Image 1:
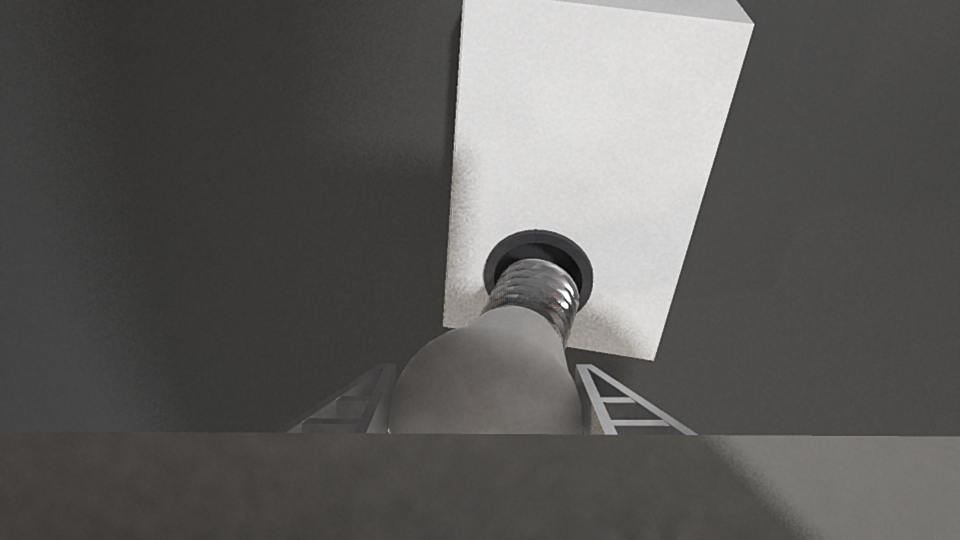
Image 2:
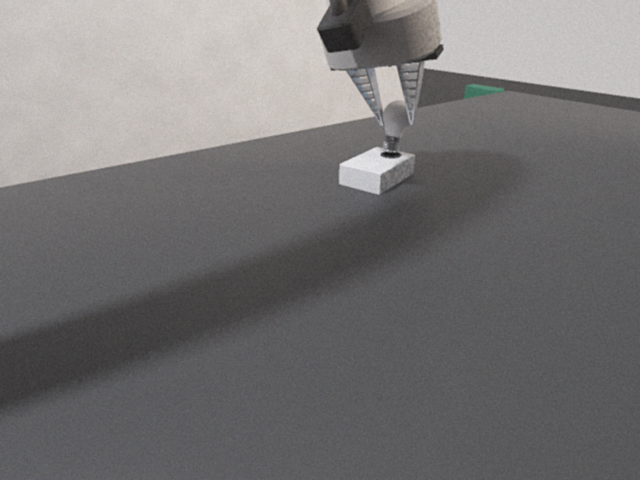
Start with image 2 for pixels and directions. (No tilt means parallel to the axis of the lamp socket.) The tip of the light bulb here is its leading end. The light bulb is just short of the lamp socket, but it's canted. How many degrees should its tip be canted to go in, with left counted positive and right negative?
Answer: -7.9°
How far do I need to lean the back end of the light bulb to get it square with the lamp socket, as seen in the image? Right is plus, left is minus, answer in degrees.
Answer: -7.9°
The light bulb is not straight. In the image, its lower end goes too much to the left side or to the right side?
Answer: left
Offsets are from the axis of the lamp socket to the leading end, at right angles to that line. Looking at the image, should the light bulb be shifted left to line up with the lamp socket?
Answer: No
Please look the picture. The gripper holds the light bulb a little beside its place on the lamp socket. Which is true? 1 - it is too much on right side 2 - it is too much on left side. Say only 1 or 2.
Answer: 2
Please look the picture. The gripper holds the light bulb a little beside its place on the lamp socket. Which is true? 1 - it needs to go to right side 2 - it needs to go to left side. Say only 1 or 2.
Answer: 1
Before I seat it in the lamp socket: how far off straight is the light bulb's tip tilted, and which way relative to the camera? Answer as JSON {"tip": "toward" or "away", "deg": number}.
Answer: {"tip": "away", "deg": 3.1}
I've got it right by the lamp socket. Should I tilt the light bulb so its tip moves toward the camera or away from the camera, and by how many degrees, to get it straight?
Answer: Tip toward the camera, 3.1°
